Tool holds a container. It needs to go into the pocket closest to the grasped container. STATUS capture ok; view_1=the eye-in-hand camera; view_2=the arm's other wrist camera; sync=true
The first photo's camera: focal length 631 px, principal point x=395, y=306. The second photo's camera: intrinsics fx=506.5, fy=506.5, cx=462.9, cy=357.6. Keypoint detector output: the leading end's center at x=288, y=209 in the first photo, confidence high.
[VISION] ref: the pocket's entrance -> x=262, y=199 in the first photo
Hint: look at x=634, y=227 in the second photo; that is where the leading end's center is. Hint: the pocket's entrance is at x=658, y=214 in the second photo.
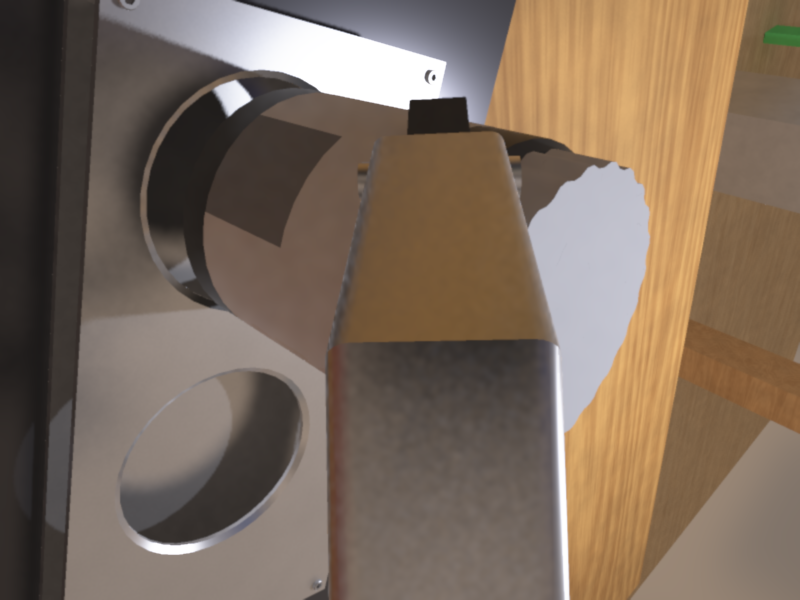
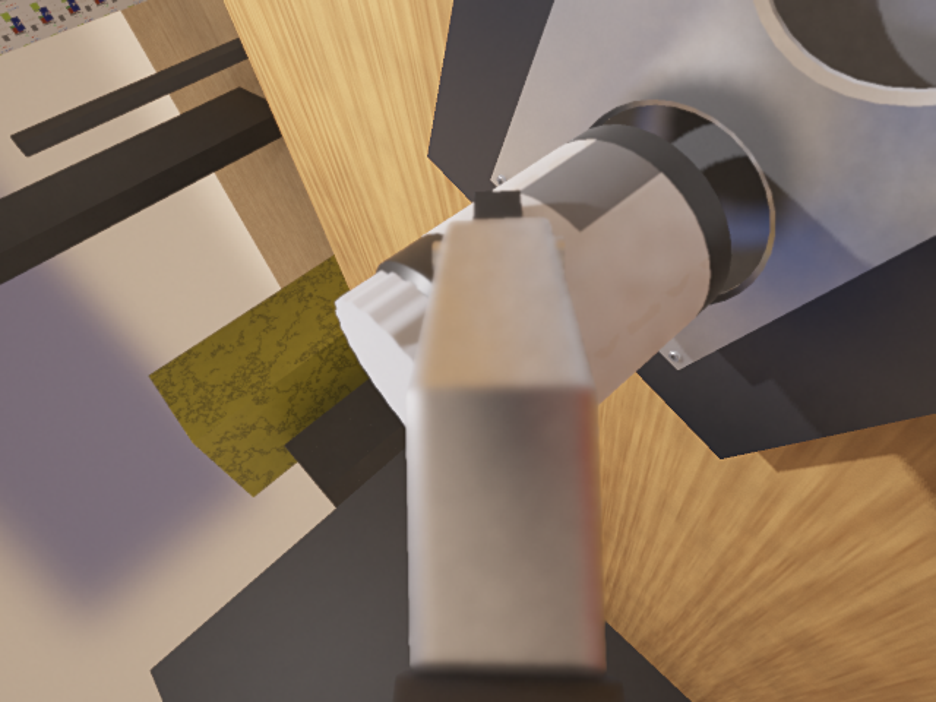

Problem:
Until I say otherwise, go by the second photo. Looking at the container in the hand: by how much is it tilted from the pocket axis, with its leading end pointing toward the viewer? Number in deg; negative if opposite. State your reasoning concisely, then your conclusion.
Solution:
Leading end at x=634, y=227
20 mm back along its center line: x=590, y=260
If it were straight, that would be at x=593, y=261
The difference has a component of 1.9 px away from the viewer
At about 2.2 px/mm, that's 1.9 / 2.2 = 0.9 mm
Its rear end leans asin(0.9 / 20) = 3° that way, so its leading end points toward the viewer
=> 3
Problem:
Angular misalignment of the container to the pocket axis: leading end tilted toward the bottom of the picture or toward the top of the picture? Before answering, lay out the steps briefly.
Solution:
Leading end at x=634, y=227
20 mm back along its center line: x=590, y=260
If it were straight, that would be at x=593, y=261
The difference has a component of 2.6 px toward the top of the picture
At about 3.39 px/mm, that's 2.6 / 3.39 = 0.8 mm
Its rear end leans asin(0.8 / 20) = 2° that way, so its leading end points toward the bottom of the picture
=> Down
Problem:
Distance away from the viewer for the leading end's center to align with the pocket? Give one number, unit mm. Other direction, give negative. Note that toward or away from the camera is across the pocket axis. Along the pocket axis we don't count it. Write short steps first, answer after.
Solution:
The second photo: leading end at x=634, y=227, pocket at x=658, y=214
The first photo: leading end at x=288, y=209, pocket at x=262, y=199
Let g be the gap along the axis, d the offset away from the second photo's camera, and s the offset downward in the second photo
s ≈ -1.8 mm
In the second photo it looks 7.4 mm out along the axis: 0.69 g + 0.72 d + 0.01 s = 7.4
In the first photo it looks -0.6 mm across the axis (down is positive): -0.97 d + 0.26 s = -0.6
Solving: g = 10.6 mm, d = 0.1 mm
=> -0.1
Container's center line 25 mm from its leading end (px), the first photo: x=347, y=234
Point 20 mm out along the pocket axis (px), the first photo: x=302, y=219
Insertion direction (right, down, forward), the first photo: [-0.67, -0.38, 0.64]
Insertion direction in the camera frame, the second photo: [0.72, -0.60, 0.35]
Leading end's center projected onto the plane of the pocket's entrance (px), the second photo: x=654, y=210
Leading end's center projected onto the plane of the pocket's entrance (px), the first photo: x=267, y=199
